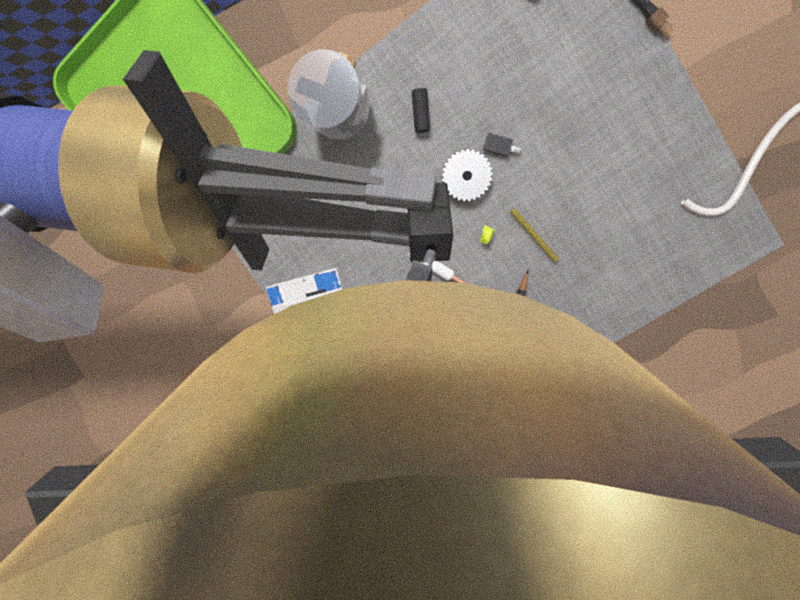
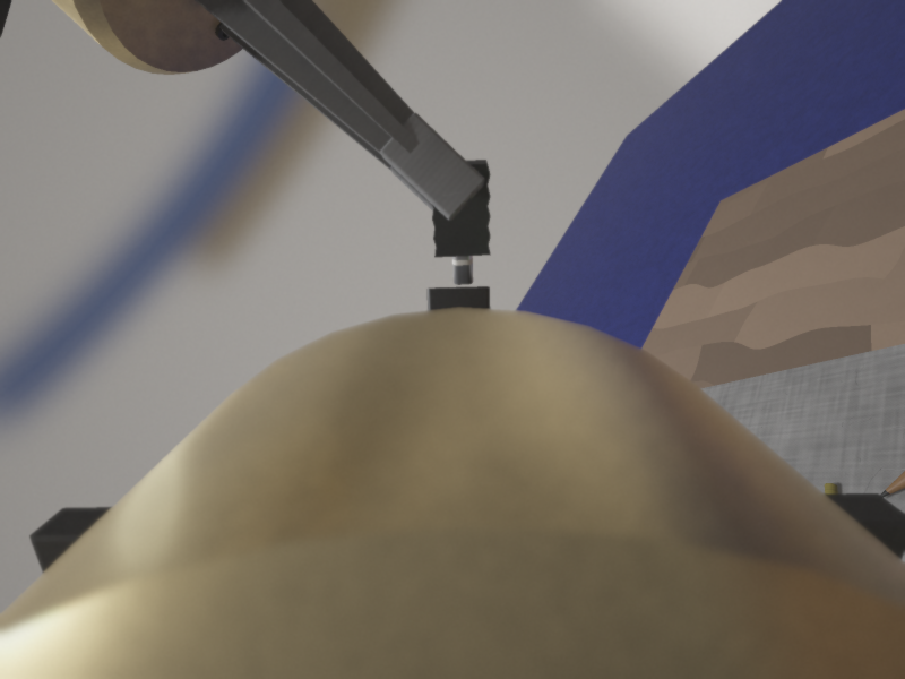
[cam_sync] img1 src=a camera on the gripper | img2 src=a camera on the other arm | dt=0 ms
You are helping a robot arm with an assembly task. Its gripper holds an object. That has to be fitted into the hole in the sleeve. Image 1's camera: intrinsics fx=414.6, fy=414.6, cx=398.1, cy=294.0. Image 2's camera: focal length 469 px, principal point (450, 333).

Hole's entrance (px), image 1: (430, 248)
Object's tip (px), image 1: (431, 254)
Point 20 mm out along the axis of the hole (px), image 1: (434, 298)
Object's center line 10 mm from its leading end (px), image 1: (422, 276)
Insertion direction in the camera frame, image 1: [-0.03, -0.89, 0.46]
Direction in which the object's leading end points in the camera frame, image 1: [0.37, -0.82, 0.43]
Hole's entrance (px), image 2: (458, 287)
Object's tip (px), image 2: (463, 282)
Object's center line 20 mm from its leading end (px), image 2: (461, 215)
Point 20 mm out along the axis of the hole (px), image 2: (456, 217)
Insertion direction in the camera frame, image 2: [0.03, 0.99, 0.11]
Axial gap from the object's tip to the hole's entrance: 1.3 mm
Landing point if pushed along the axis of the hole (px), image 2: (463, 287)
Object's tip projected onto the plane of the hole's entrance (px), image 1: (431, 251)
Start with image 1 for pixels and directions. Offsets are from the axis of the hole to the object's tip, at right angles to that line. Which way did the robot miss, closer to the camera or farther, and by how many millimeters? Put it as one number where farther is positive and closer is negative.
+1.6 mm
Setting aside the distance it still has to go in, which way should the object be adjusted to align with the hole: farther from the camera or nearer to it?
Nearer
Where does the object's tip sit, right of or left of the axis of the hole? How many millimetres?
Right, 0.1 mm
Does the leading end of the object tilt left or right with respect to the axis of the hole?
Right
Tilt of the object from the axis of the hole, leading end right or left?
Right
